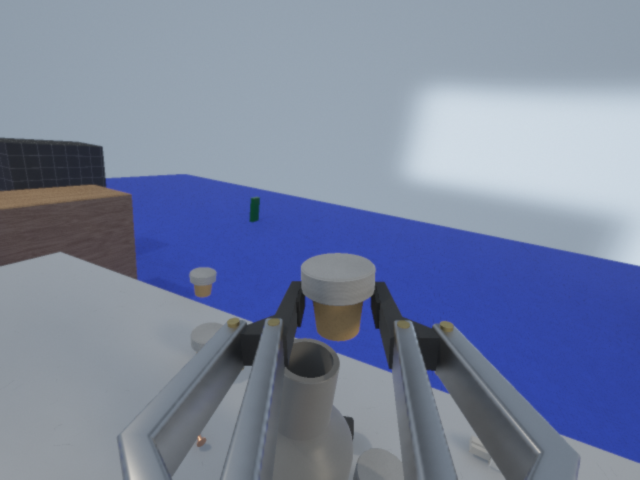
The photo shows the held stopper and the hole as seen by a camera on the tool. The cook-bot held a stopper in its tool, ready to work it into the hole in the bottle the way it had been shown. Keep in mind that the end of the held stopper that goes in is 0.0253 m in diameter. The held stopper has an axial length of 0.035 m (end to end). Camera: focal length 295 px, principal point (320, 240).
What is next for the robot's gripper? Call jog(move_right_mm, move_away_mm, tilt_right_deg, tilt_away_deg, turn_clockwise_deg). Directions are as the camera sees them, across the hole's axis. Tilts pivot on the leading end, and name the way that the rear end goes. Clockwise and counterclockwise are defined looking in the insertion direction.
jog(-12.4, -9.4, 9, -1, 0)
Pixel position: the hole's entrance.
(308, 358)
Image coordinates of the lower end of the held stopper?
(337, 328)
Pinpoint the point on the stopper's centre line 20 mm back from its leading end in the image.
(337, 292)
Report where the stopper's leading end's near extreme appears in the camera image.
(336, 341)
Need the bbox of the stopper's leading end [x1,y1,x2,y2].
[316, 317, 359, 341]
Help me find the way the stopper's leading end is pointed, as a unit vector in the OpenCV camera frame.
[0.02, 0.96, 0.28]
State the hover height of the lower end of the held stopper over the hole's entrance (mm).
13.7
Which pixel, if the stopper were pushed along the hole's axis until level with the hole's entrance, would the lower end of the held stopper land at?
(333, 350)
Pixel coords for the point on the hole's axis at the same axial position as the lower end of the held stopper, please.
(311, 335)
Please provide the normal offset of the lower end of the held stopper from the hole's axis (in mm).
15.5
